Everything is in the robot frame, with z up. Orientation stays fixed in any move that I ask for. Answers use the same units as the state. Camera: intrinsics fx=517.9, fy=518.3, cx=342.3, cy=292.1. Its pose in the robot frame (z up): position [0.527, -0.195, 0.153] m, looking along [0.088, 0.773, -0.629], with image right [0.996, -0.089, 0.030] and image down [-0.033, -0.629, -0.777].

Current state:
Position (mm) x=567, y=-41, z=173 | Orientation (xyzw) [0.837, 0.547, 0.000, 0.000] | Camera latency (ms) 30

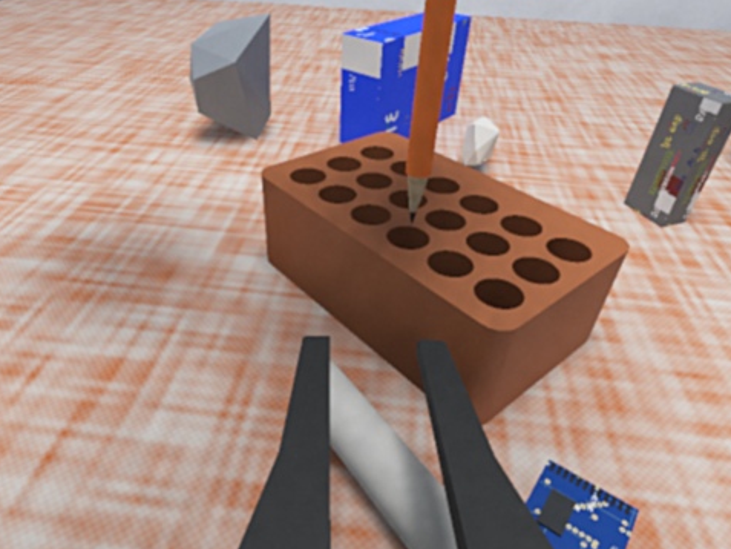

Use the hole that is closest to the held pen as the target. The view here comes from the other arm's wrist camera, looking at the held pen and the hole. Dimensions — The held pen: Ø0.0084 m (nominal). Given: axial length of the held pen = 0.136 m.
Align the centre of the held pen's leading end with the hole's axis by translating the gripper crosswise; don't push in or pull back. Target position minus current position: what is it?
x=-2, y=-4, z=0
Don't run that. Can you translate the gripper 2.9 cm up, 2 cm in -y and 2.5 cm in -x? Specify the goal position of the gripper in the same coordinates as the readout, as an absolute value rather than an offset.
x=542, y=-61, z=202
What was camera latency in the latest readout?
30 ms
